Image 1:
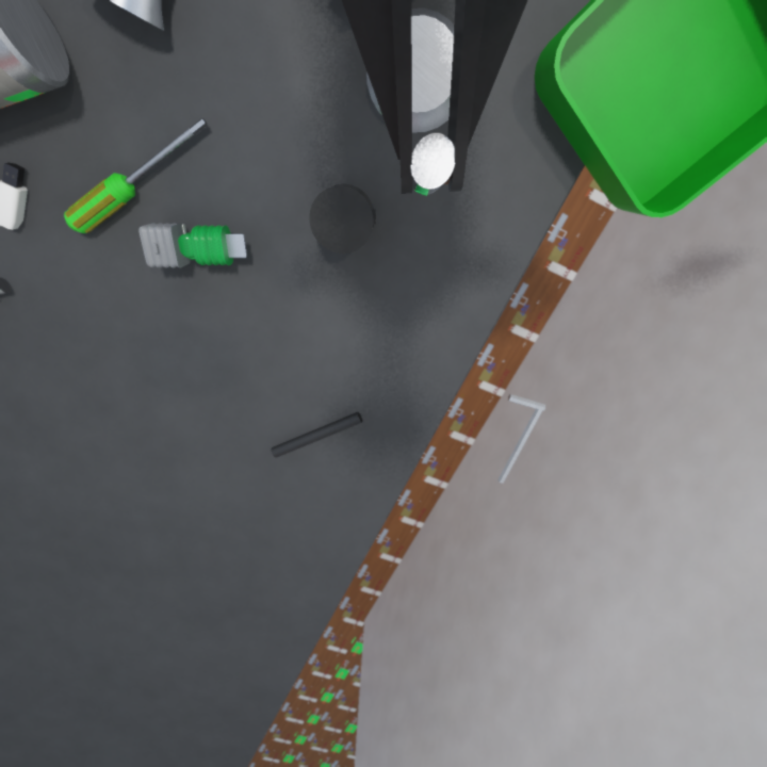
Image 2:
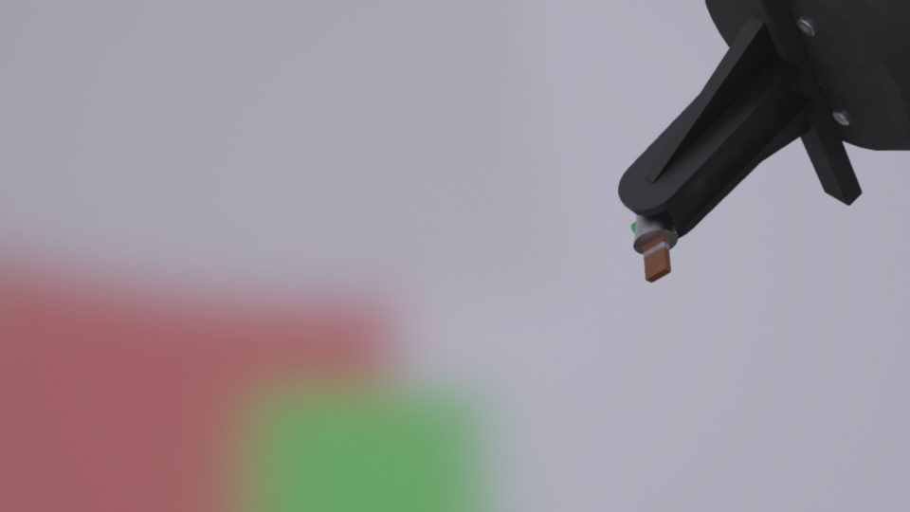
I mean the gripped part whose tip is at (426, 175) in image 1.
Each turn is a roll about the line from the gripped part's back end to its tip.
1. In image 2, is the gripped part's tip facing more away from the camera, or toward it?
toward

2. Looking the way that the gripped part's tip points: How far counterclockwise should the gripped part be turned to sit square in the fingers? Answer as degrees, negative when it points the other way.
22

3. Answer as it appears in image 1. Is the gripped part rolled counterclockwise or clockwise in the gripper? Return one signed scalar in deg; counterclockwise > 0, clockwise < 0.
-22
